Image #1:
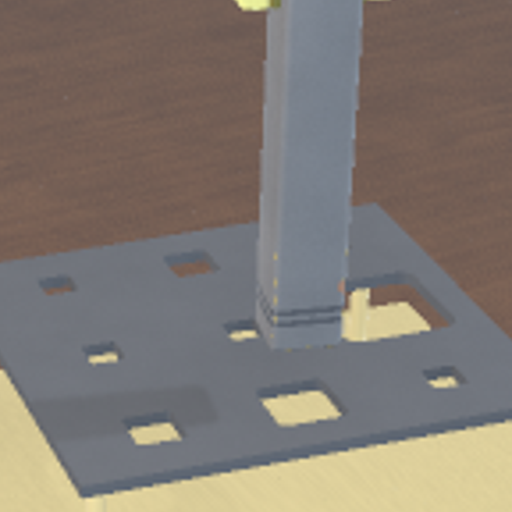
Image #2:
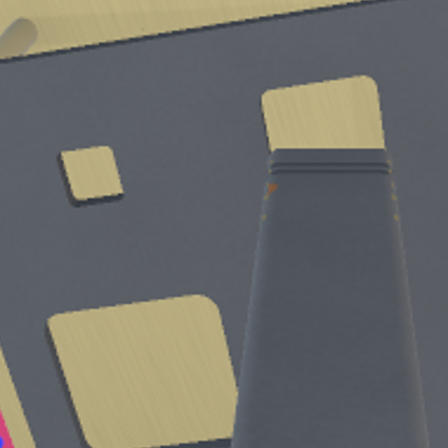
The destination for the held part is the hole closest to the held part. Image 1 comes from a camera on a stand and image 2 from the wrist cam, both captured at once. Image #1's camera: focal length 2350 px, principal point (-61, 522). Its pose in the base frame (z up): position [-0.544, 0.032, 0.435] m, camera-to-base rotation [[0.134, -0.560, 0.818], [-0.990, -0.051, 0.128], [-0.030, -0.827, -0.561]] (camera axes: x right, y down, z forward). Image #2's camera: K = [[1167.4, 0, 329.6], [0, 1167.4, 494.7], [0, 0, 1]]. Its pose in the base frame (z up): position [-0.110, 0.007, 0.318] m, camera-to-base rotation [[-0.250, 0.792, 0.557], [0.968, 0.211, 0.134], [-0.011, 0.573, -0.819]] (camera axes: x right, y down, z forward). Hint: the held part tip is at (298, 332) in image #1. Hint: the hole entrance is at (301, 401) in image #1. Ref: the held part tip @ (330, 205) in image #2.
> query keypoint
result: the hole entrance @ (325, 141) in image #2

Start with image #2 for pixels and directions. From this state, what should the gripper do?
Roll the held part 9 deg counterclockwise, as seen from its rear end. Shift the held part 1.1 mm left and 3.6 mm toward the camera. Then guide it straight in.
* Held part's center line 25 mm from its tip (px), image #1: (302, 239)
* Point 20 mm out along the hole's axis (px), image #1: (306, 329)
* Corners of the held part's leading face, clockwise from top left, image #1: (258, 320), (321, 314), (337, 345), (273, 351)
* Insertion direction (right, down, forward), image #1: [0.03, 0.83, 0.56]
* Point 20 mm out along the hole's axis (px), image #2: (323, 187)
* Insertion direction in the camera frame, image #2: [0.01, -0.57, 0.82]
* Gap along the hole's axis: 17.1 mm
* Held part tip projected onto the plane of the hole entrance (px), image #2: (331, 165)
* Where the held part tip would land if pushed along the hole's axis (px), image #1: (294, 394)

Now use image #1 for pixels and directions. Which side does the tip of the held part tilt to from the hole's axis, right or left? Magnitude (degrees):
1 deg right
